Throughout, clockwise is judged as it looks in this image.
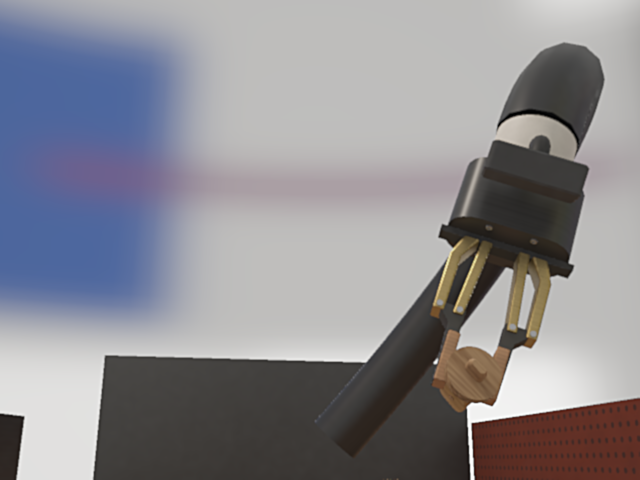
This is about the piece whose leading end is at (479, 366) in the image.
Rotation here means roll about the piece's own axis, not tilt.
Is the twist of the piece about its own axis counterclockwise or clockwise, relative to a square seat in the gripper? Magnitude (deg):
31° clockwise
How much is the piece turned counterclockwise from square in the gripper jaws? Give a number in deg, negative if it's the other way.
-31
